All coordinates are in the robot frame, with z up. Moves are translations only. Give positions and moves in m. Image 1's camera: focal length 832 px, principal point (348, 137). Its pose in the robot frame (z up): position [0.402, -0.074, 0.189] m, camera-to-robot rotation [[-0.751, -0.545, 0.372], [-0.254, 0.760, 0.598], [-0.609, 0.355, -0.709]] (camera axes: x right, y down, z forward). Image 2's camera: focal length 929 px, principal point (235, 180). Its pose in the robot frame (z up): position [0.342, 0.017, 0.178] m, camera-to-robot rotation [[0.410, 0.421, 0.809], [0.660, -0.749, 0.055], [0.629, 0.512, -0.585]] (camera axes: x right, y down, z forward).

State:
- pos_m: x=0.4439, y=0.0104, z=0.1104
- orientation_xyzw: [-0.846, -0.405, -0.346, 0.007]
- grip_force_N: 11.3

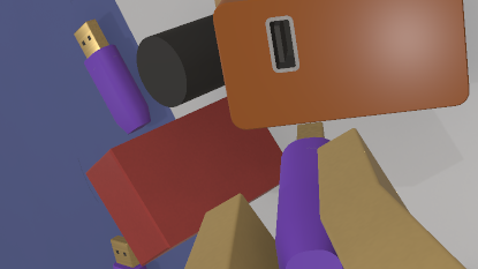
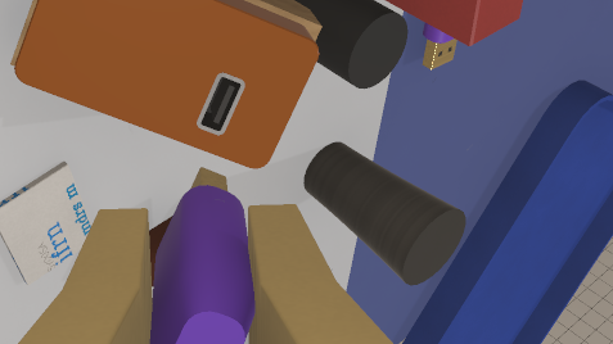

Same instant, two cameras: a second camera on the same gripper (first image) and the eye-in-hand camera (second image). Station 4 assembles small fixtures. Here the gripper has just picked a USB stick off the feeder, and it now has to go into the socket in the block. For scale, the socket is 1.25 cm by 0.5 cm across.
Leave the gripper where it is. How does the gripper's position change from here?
x=0.0000, y=0.0000, z=0.0000

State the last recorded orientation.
[-0.846, -0.405, -0.346, 0.007]

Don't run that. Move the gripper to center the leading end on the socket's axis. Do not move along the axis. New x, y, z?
x=0.4524, y=0.0119, z=0.1168
